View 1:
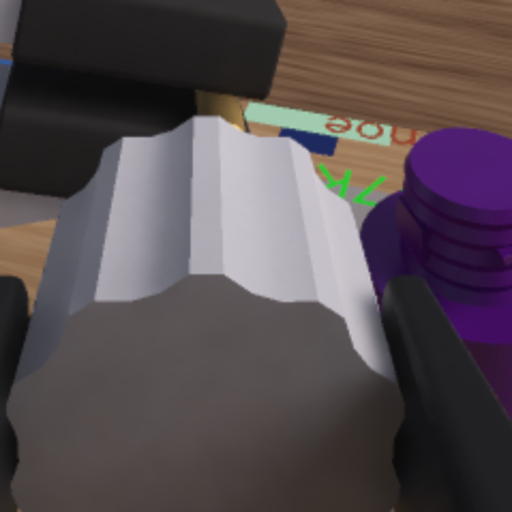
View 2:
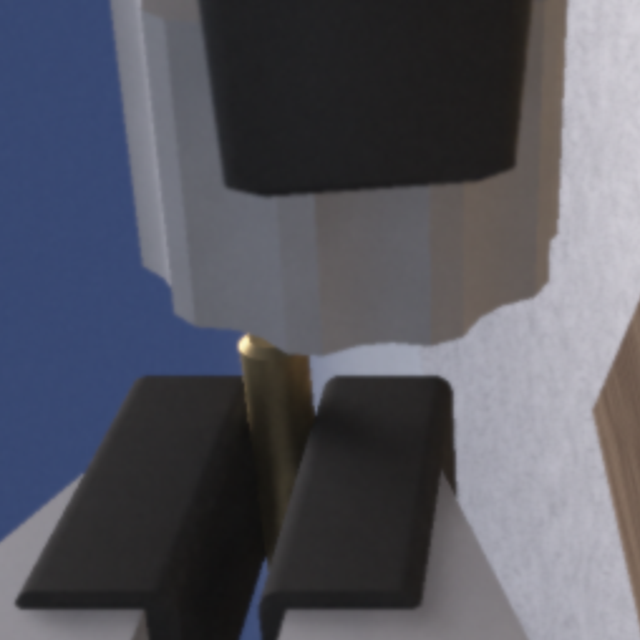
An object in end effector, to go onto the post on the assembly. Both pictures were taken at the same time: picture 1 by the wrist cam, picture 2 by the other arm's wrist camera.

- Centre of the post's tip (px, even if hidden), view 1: (224, 148)
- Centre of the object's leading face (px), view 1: (205, 254)
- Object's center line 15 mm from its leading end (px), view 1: (205, 378)
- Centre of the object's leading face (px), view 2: (354, 241)
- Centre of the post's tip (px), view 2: (272, 334)
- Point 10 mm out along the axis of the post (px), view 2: (259, 217)
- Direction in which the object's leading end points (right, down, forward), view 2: [-0.02, 0.86, 0.51]
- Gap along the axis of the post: 8.4 mm
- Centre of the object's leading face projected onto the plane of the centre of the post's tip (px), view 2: (362, 340)
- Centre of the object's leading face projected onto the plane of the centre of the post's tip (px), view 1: (201, 204)

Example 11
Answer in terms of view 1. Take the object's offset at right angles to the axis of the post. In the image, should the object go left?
No

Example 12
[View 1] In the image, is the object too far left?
Yes

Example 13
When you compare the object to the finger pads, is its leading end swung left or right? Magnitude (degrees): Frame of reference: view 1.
0°

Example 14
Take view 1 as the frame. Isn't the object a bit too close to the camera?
No

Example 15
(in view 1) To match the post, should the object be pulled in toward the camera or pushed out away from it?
Pulled in

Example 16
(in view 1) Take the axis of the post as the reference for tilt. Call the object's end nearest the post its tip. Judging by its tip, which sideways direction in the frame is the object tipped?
Right

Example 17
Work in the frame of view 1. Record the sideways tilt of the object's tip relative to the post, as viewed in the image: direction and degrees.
Right, 3°

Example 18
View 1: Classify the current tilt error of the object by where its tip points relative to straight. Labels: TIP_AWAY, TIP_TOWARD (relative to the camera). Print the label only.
TIP_TOWARD

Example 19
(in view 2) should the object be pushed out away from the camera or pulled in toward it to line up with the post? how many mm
pushed out away from the camera, 2.2 mm

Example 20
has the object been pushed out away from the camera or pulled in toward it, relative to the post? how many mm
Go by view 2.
pulled in toward the camera, 2.2 mm

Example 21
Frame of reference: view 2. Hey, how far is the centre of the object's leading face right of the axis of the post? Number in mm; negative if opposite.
6.6

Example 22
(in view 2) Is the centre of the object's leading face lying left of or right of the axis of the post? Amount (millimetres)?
6.6 mm right
